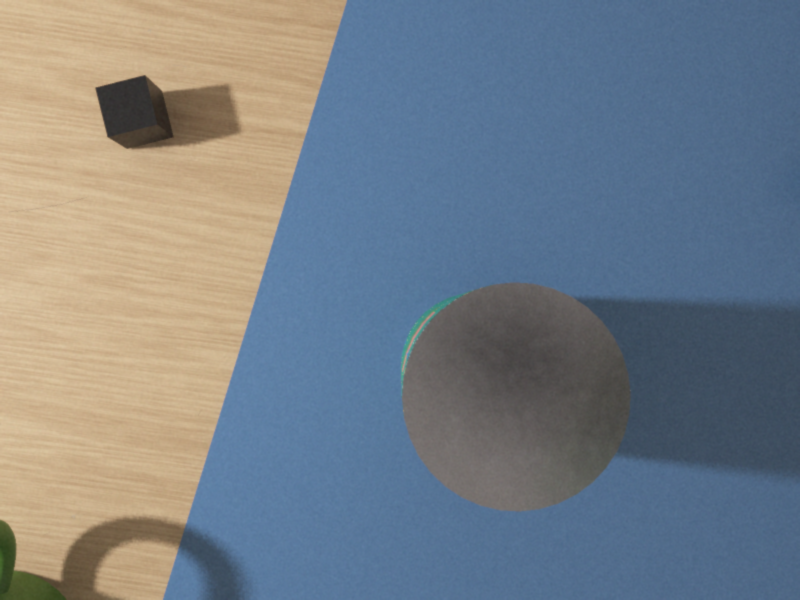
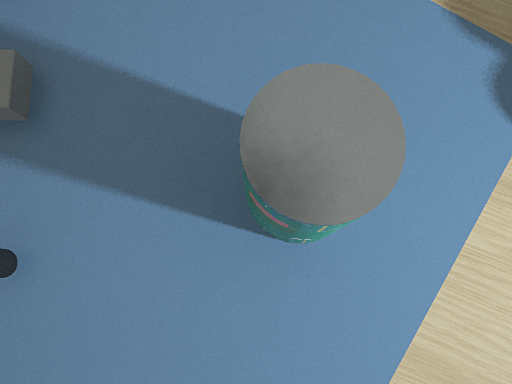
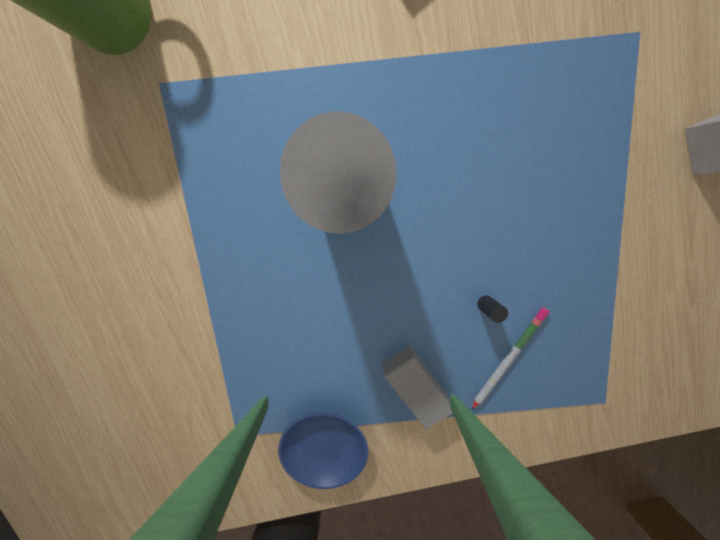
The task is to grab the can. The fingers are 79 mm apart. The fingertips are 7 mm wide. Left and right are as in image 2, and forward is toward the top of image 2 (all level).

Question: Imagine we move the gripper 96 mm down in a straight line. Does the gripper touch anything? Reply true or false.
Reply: false
